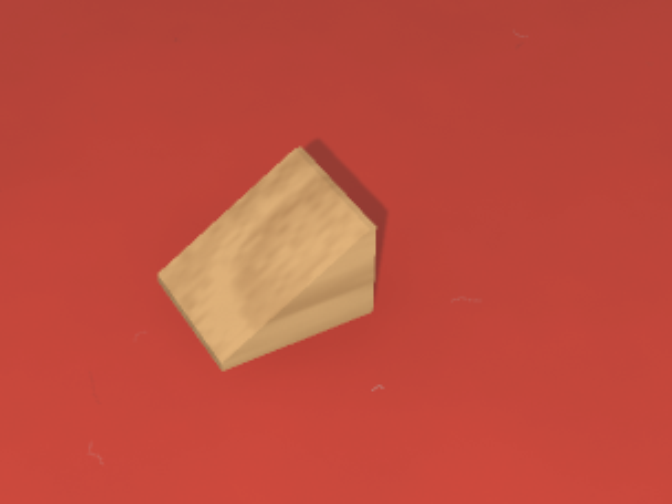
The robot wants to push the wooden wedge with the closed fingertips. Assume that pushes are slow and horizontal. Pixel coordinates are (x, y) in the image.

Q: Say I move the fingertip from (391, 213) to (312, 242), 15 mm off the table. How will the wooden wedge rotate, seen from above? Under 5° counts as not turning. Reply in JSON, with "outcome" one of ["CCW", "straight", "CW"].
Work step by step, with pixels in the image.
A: In the image, it goes mostly left.
The center of mass is at (283, 260). Projected to the push's height, it's at (283, 250).
The push's line passes through the center of mass.
Pushing left, through the center of mass, slides it with almost no turn.
Answer: {"outcome": "straight"}
